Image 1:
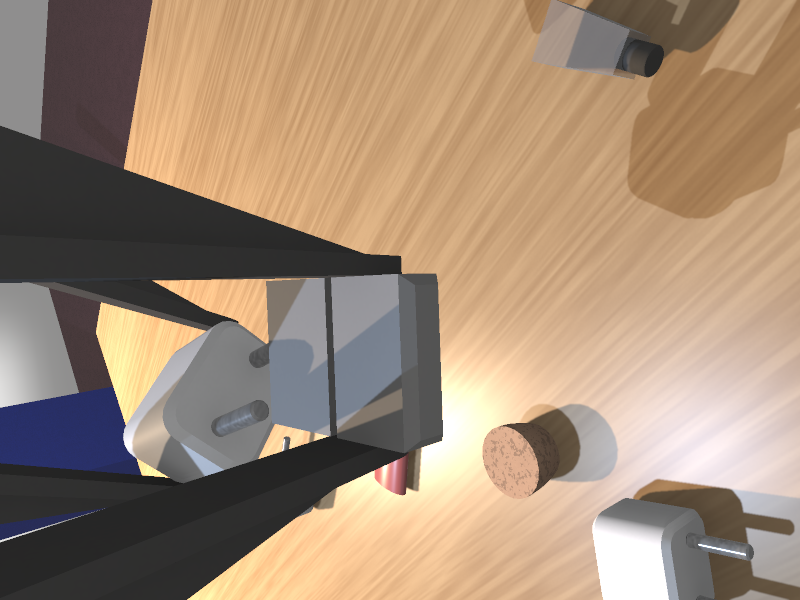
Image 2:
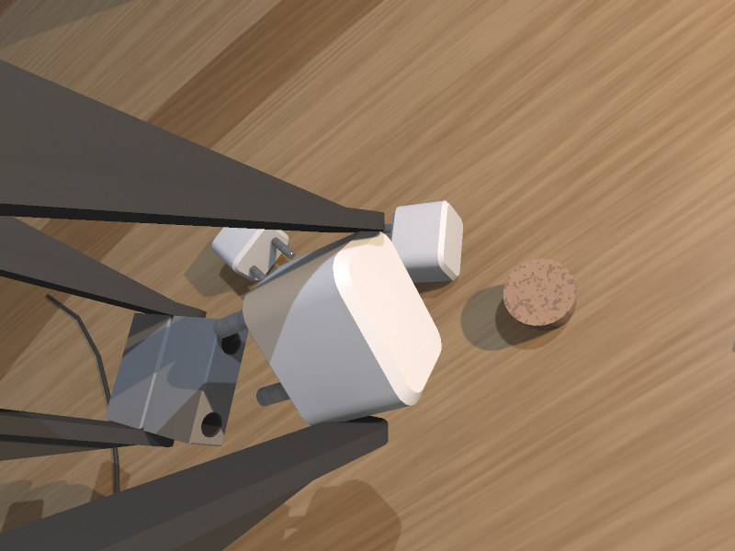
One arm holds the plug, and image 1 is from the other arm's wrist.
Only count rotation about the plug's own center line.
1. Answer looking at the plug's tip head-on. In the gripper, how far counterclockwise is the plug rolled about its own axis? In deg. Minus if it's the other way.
-23.4
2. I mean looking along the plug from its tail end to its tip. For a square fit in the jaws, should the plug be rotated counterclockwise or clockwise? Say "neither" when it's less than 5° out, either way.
clockwise
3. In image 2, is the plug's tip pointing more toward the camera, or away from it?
away
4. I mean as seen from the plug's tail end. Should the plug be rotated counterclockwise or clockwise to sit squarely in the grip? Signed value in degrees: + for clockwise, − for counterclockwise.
23.4
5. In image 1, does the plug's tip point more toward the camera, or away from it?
toward
